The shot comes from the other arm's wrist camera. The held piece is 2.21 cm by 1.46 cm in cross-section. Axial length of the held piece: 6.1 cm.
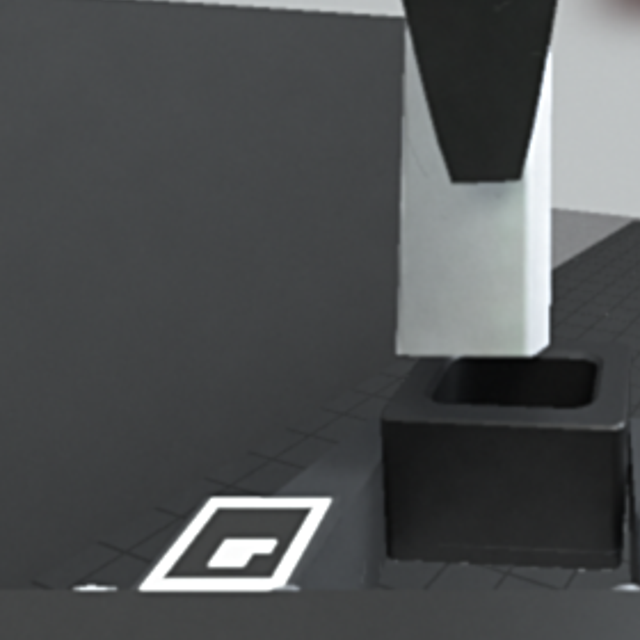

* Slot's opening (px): [518, 375]
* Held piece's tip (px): [475, 348]
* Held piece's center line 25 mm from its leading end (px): [478, 196]
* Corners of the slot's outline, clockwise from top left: [456, 348], [599, 354], [590, 406], [425, 399]
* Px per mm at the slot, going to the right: 6.1
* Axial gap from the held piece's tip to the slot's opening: 4.5 mm
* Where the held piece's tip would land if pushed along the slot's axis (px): [476, 374]
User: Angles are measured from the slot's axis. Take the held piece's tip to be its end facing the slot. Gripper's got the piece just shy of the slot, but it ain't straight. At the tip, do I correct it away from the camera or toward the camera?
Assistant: Away
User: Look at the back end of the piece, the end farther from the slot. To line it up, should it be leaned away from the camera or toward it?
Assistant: Toward it
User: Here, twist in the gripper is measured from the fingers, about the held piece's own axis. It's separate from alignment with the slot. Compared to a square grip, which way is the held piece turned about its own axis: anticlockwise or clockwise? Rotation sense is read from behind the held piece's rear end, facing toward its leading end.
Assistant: Clockwise
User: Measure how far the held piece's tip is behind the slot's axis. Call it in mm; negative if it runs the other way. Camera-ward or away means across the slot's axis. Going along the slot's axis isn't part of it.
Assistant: 1.3
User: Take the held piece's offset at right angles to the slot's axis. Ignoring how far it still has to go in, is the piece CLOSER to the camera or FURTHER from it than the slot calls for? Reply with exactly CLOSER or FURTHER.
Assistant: FURTHER
